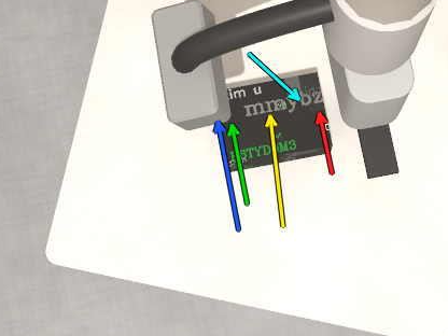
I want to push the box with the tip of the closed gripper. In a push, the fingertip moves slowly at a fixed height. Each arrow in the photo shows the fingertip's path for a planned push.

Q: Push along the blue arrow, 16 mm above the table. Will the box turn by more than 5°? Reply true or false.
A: true
